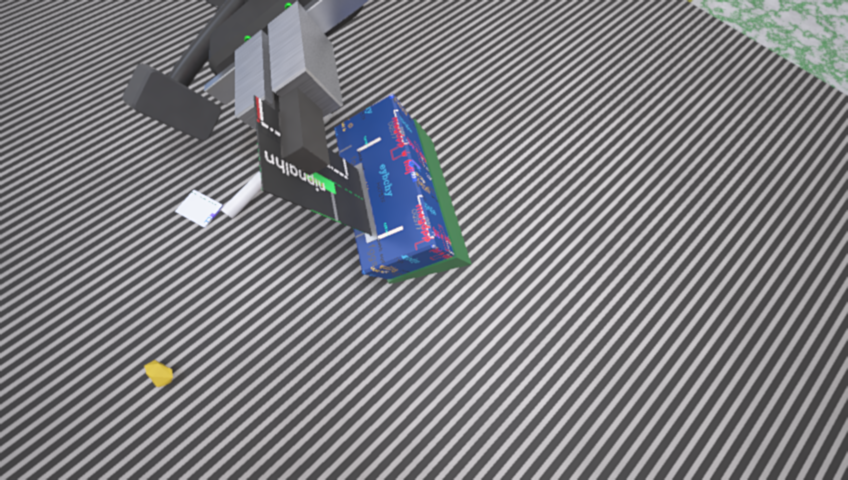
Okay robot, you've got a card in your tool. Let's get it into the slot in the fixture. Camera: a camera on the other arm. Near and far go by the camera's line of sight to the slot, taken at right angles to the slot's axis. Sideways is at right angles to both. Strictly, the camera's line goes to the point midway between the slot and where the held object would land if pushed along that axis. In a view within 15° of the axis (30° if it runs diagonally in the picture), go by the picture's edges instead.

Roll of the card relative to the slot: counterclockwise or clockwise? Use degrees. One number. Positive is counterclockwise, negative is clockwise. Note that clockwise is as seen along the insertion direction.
0
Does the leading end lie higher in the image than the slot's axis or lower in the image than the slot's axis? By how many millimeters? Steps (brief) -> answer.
Leading end at (363,200), slot at (363,201)
Gap along the axis ≈ 1.0 mm
Pushed straight in, it lands at (364,201)
Its miss has a component of 0.4 px up in the image
Scale that way ≈ 1.4 px/mm
Offset = 0.4 / 1.4 = 0.3 mm
So: higher, 0.3 mm
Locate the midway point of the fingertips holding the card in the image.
(295,168)
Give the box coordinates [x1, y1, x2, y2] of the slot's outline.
[355, 168, 372, 236]
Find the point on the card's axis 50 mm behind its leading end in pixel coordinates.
(313,171)
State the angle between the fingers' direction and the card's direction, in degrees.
93°
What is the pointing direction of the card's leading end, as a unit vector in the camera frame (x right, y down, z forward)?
[0.41, 0.20, 0.89]
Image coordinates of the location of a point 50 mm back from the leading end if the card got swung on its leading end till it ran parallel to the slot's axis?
(313,171)
